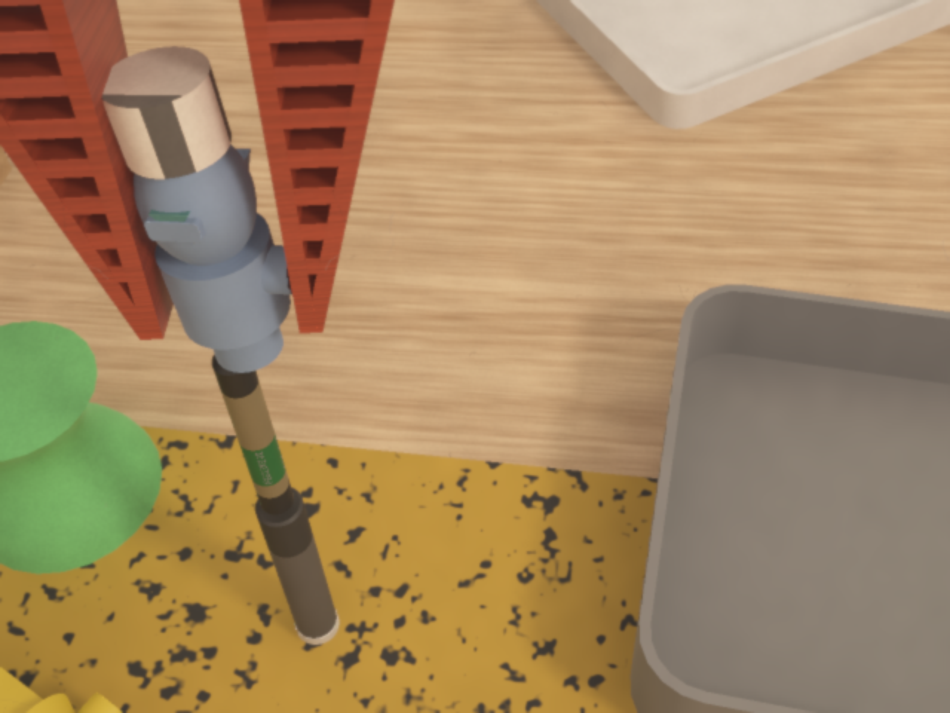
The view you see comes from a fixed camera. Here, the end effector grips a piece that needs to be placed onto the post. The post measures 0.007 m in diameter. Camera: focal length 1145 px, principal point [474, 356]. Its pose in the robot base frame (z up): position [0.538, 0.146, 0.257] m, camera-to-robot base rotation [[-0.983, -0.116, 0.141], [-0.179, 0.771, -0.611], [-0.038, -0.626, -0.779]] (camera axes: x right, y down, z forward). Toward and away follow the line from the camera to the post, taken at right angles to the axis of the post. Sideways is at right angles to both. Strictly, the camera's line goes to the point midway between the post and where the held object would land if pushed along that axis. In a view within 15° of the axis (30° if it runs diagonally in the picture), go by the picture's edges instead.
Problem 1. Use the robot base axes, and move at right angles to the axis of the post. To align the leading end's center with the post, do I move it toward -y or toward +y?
+y

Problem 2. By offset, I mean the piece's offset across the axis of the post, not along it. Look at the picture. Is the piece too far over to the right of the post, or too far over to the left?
right

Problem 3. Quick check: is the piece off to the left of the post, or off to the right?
It's off to the right.

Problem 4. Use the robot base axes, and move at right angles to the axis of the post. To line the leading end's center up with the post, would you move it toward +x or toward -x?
+x

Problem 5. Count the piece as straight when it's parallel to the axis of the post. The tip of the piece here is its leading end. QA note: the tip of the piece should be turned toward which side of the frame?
Left

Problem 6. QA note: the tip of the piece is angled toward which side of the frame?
Right

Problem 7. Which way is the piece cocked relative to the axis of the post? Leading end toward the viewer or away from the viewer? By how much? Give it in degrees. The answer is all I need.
Toward, 7 deg

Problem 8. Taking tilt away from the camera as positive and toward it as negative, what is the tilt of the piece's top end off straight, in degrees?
+7°

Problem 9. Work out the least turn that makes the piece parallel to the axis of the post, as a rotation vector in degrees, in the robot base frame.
[-5, -5, 0]

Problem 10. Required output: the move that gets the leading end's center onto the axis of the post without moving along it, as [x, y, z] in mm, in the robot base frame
[3.6, 0.9, 0.0]
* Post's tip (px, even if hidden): [229, 353]
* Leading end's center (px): [250, 348]
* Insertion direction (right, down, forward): [0.04, 0.63, 0.78]
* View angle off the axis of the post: 41 deg
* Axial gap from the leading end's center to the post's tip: 1 mm
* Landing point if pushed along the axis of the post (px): [250, 351]
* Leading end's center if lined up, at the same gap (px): [228, 350]
